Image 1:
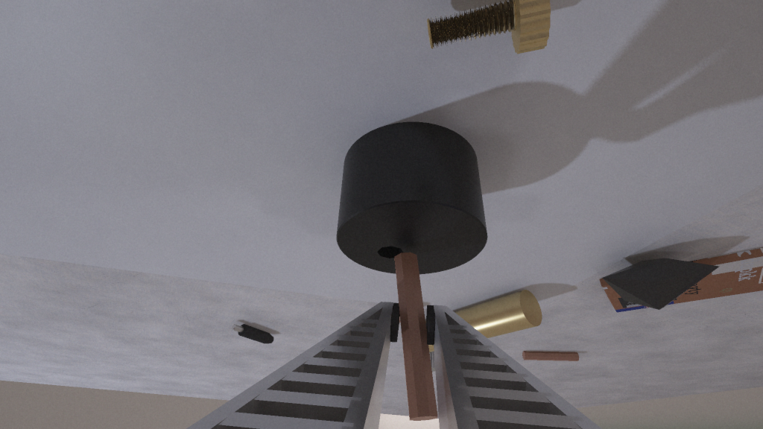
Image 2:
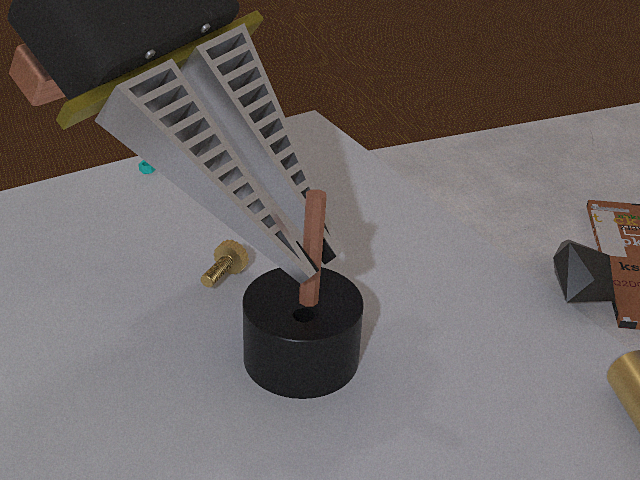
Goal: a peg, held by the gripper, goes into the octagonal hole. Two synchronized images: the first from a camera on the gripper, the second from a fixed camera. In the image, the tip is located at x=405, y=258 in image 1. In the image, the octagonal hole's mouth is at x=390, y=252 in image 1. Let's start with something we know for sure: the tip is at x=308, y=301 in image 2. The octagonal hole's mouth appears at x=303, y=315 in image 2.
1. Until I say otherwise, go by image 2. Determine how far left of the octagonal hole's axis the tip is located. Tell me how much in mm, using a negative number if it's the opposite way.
-2.1
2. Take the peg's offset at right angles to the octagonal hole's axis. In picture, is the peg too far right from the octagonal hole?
Yes
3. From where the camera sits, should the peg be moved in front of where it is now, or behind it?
in front
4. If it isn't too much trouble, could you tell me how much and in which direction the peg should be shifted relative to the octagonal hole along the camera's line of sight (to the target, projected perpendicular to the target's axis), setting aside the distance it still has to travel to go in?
6.2 mm toward the camera
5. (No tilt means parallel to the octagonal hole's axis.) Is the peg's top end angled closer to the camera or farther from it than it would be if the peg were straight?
It's angled farther from the camera.
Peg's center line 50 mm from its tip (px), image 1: x=420, y=393
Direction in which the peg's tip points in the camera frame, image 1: [-0.06, -0.82, 0.56]
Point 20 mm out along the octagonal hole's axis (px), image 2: x=304, y=281
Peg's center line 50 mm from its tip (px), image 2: x=315, y=208
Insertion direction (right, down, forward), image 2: [-0.04, 0.81, 0.58]
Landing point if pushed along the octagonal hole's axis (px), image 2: x=308, y=306
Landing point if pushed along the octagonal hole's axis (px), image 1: x=405, y=250
